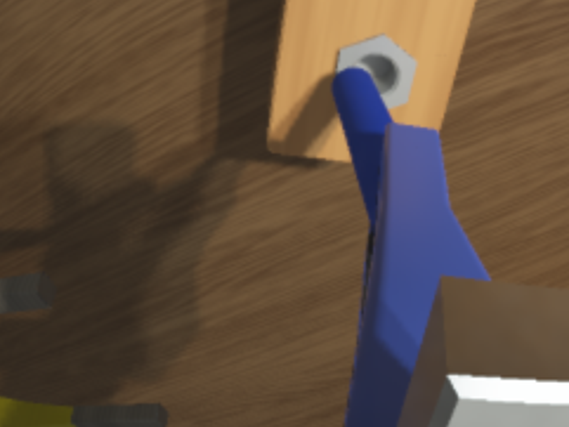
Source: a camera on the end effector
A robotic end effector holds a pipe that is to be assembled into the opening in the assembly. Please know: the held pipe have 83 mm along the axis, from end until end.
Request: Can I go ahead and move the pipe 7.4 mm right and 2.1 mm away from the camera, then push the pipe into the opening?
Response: No. Swing the pipe's rear end 6° left and 2° away from the camera, pivoting on its tip. Then make that move, and push it straight in.
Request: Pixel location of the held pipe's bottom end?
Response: (352, 86)
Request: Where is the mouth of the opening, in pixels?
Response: (374, 76)
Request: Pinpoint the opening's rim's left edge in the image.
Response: (352, 79)
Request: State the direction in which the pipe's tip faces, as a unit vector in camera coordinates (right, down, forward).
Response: [-0.21, -0.50, 0.84]
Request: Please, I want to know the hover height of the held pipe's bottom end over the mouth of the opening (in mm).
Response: 11.0 mm
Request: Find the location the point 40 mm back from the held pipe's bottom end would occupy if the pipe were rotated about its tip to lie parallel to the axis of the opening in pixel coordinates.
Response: (357, 149)
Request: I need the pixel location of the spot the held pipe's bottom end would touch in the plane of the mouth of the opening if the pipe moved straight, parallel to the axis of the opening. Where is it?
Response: (351, 74)
